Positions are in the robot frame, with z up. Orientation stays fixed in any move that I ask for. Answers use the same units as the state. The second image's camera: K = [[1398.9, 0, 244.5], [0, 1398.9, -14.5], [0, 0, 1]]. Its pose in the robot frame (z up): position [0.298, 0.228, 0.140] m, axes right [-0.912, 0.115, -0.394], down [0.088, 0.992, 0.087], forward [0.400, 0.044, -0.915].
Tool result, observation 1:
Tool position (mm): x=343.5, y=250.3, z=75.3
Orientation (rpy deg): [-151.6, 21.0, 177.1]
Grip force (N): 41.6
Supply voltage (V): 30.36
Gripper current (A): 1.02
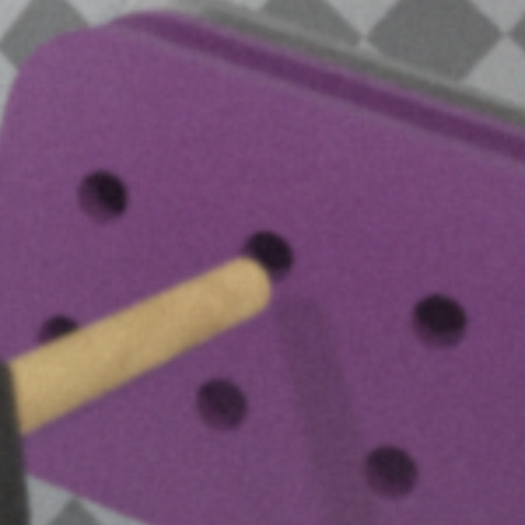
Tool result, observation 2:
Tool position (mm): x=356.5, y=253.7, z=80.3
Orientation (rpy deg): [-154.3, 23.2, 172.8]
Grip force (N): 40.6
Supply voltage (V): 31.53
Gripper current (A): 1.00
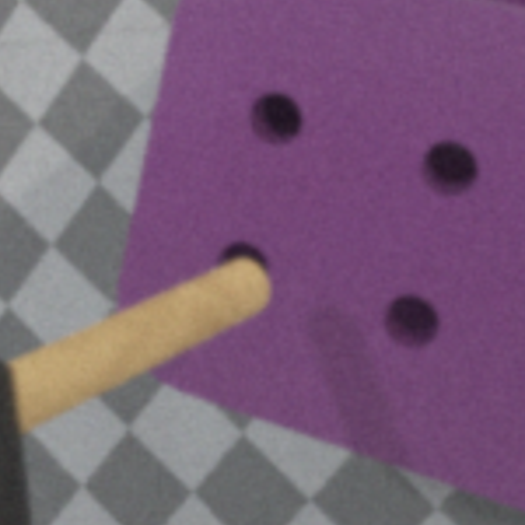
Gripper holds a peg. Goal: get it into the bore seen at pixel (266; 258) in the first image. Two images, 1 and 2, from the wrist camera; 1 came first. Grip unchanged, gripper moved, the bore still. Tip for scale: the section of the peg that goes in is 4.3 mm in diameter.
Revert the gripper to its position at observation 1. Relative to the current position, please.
x=-13.0, y=-3.4, z=-5.0
